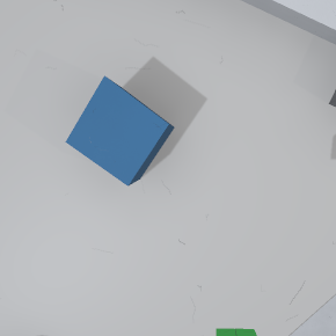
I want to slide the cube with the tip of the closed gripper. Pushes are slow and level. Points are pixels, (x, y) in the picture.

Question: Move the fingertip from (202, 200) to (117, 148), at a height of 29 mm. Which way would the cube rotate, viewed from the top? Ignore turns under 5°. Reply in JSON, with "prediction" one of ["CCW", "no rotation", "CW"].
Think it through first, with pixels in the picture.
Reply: In the picture, it goes mostly left.
The center of mass is at (124, 134).
The push's line passes below the center of mass.
Pushing left, below the center of mass, turns it clockwise.
Answer: {"prediction": "CW"}
